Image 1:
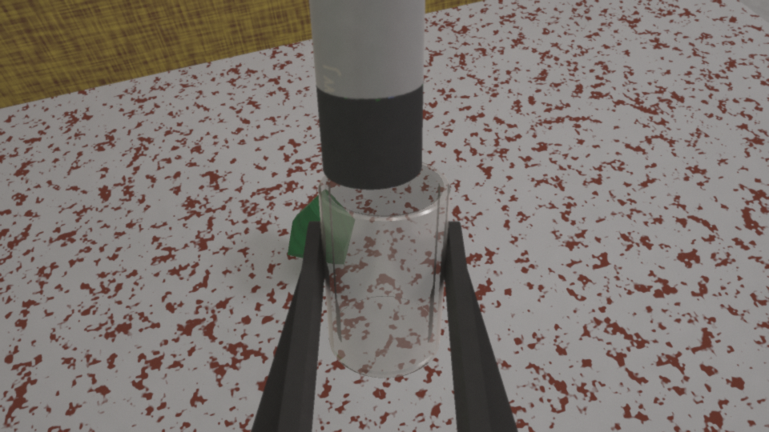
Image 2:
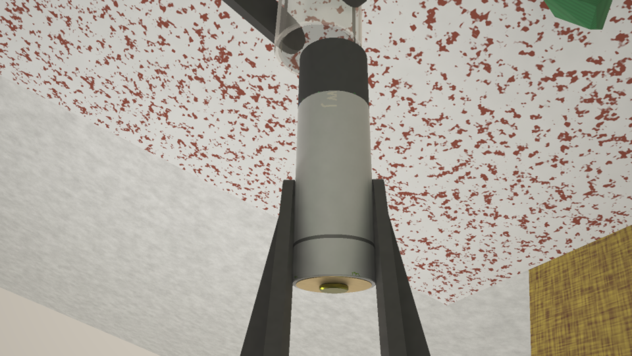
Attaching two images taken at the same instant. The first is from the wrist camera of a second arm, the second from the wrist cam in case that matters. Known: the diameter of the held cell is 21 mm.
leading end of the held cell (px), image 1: [372, 167]
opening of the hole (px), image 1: [384, 184]
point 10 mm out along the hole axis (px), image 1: [384, 139]
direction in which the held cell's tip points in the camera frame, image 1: [0.02, 0.86, 0.51]
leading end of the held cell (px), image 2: [333, 59]
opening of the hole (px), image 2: [317, 53]
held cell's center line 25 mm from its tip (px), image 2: [333, 129]
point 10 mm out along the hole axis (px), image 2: [316, 79]
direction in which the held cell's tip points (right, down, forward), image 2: [0.01, -0.91, 0.42]
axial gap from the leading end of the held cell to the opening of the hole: 0.16 cm
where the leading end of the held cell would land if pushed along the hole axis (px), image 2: [333, 55]
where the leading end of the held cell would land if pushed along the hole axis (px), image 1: [372, 174]

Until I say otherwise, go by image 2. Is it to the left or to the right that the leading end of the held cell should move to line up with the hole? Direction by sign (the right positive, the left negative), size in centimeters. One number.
-0.49

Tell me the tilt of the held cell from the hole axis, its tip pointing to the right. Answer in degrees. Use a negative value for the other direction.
-1

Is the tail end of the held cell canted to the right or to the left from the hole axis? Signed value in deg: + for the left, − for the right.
-1

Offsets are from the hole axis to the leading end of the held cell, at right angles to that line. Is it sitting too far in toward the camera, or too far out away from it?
Too far out away from it

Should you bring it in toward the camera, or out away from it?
In toward the camera

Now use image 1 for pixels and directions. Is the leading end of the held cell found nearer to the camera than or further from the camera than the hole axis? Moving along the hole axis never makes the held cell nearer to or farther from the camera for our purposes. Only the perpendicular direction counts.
further

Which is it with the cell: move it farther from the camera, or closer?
Move it closer to the camera, 4.3 mm.

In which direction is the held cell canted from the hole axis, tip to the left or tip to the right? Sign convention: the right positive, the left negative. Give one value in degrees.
+1

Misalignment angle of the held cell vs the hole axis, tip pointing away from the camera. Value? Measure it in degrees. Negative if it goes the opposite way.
-1

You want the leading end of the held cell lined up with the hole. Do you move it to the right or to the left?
right

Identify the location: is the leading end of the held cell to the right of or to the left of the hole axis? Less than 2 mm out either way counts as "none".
left
